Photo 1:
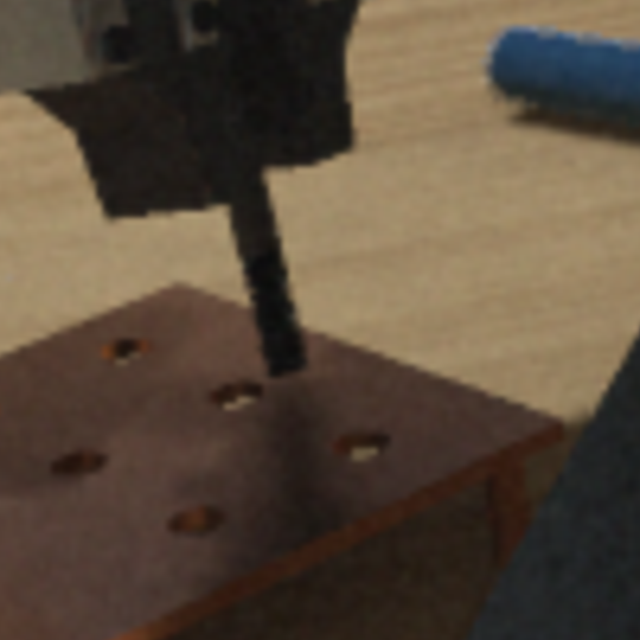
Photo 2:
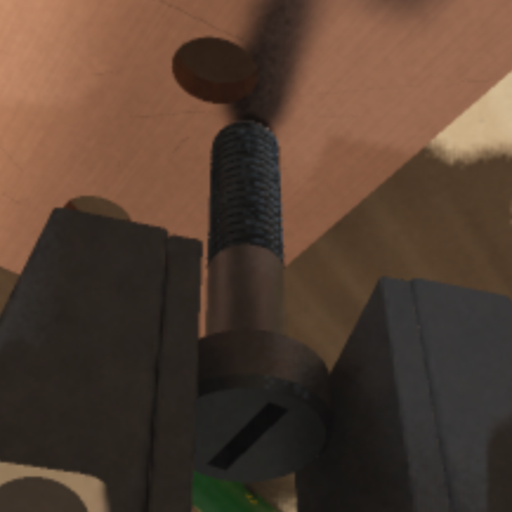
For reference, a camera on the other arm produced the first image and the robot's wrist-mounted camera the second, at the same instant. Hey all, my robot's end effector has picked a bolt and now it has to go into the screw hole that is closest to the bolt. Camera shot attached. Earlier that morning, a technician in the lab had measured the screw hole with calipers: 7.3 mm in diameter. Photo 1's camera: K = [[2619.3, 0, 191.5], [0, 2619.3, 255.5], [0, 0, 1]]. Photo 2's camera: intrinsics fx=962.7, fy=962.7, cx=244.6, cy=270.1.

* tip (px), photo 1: [288, 370]
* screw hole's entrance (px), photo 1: [236, 393]
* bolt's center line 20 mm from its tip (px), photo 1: [252, 219]
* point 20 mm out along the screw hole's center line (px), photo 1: [213, 248]
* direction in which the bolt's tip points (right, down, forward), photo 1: [0.23, 0.96, 0.17]
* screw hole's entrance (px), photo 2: [214, 71]
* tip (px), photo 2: [245, 147]
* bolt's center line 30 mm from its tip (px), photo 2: [246, 427]
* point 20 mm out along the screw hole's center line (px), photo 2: [171, 260]
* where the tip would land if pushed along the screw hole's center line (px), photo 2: [248, 129]
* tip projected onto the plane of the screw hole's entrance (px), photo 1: [290, 385]
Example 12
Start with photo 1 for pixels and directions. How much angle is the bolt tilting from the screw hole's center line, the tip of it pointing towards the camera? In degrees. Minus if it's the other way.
11
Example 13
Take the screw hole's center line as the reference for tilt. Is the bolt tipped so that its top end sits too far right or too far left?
left
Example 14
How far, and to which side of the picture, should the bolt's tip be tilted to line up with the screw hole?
5° to the left
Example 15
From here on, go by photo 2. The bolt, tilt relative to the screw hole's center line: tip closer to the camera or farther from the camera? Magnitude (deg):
farther, 10 degrees
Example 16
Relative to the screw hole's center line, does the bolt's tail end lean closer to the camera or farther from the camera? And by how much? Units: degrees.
closer, 10 degrees
